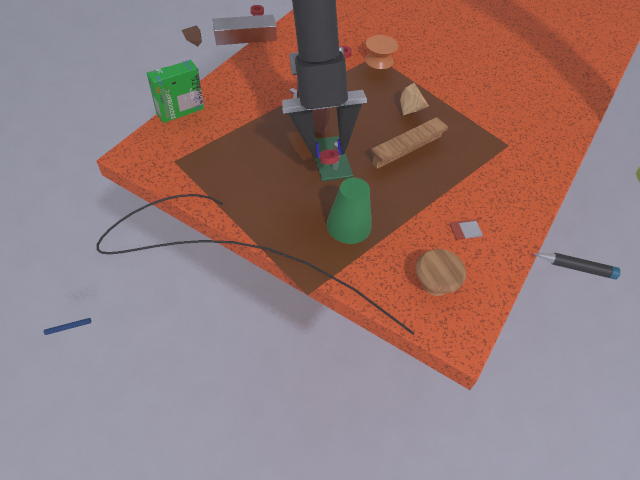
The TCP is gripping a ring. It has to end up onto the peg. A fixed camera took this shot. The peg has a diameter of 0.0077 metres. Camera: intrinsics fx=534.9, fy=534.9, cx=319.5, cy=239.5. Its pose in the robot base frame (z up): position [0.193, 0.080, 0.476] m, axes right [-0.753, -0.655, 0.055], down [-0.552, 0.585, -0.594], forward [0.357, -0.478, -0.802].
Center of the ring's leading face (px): (329, 159)
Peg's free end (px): (337, 144)
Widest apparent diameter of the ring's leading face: 19 px
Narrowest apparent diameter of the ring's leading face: 9 px
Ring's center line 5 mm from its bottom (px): (329, 155)
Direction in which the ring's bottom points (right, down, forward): [0.10, 0.79, 0.60]
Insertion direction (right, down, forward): [-0.06, 0.59, 0.80]
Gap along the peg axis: 5 mm
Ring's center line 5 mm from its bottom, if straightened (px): (329, 156)
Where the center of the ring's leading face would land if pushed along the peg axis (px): (329, 162)
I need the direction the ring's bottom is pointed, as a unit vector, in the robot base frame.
[-0.29, 0.11, -0.95]
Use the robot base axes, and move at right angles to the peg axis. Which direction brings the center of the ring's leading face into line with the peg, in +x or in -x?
+x
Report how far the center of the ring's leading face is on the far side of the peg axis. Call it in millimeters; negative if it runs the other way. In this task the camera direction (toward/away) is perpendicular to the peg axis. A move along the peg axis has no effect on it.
-32
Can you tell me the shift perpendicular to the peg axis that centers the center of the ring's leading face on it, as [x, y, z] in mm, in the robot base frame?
[12.6, -29.8, 0.0]
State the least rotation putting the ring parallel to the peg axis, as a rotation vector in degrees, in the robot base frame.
[-6, -17, 0]
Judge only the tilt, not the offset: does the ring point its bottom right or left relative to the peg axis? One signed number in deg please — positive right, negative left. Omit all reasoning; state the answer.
10.0
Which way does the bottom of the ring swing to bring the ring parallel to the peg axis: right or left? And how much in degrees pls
Left, 10.0 degrees
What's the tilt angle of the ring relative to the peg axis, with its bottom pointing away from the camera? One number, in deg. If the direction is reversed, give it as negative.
-15.4
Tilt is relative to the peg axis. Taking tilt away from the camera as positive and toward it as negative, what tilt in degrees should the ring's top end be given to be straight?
-15.4°
